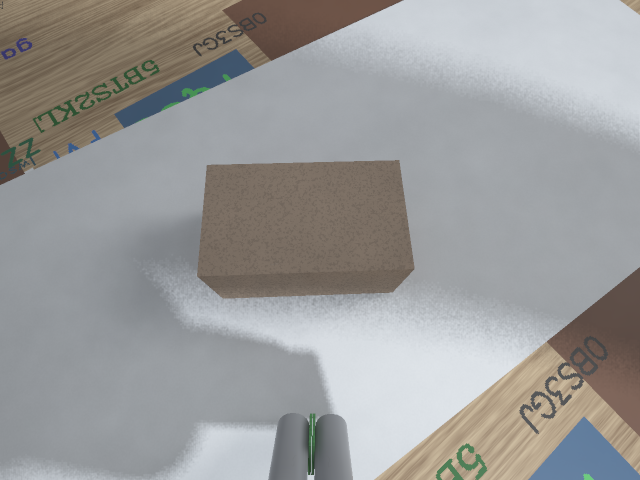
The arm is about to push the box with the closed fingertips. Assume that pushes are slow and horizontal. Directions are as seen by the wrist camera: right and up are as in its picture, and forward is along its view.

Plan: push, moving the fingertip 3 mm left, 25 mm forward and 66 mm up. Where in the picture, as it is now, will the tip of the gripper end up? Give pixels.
(306, 266)

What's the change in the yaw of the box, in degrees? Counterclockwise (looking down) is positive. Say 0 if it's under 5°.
0
